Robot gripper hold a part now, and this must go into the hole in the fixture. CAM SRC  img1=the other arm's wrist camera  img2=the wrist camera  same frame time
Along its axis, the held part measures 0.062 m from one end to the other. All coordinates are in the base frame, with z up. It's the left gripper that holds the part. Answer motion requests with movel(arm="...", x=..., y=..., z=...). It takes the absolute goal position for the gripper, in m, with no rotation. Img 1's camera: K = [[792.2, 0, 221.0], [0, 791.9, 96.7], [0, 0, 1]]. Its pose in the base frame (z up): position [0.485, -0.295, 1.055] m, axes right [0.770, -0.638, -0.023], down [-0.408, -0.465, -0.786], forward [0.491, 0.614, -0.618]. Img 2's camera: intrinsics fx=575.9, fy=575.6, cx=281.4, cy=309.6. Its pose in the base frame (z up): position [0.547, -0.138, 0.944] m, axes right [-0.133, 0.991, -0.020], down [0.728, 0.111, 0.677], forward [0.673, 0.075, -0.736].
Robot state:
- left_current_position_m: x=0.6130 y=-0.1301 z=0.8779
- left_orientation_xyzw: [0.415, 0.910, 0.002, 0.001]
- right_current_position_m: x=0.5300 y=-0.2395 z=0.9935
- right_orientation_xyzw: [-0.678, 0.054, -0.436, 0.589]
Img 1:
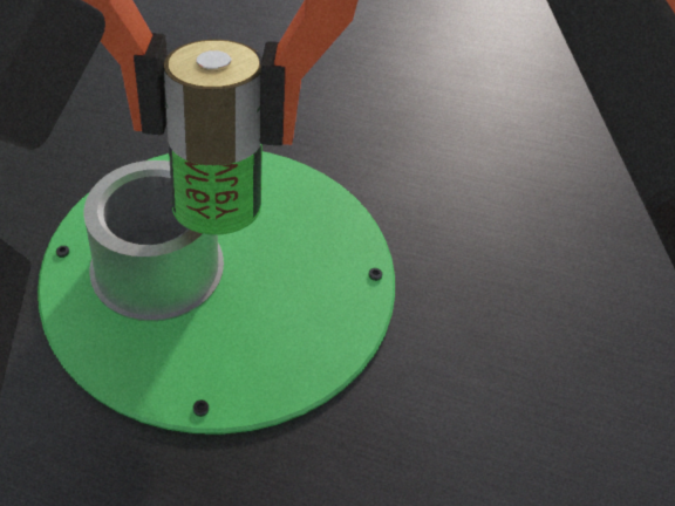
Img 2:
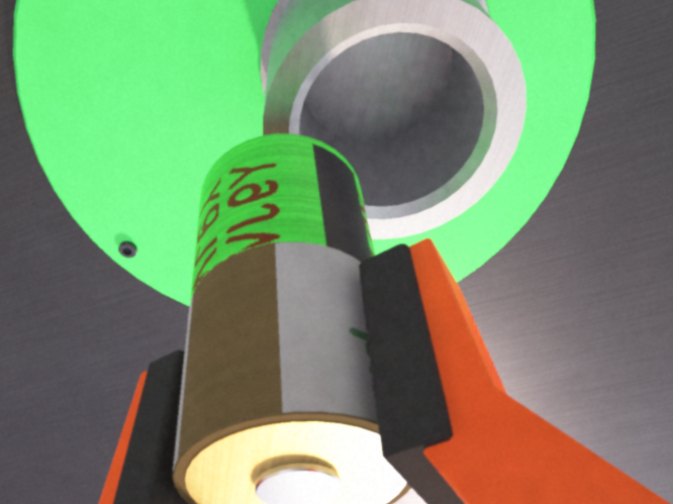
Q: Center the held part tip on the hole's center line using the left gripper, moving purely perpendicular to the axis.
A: movel(arm="left", x=0.5962, y=-0.1109, z=0.8779)
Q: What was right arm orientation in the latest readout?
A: [-0.678, 0.054, -0.436, 0.589]
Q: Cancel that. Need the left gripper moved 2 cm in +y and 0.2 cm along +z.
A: movel(arm="left", x=0.6130, y=-0.1101, z=0.8799)
